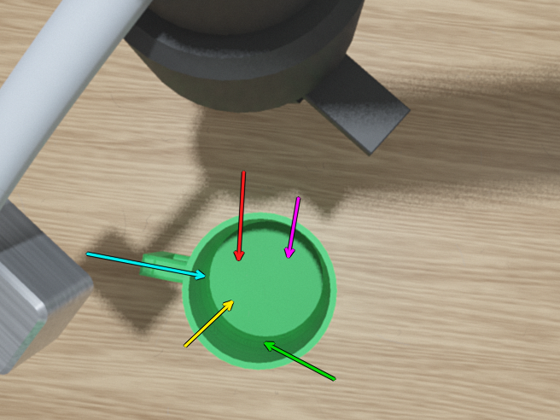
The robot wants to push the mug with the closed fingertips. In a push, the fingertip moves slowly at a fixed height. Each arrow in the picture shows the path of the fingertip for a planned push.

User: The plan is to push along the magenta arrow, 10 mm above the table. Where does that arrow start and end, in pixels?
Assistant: From [298, 198] to [288, 256]

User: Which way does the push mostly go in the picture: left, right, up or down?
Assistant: down

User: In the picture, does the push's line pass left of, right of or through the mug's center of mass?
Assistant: Right of it

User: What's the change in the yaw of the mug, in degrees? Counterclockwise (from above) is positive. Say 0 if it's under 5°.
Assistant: -24
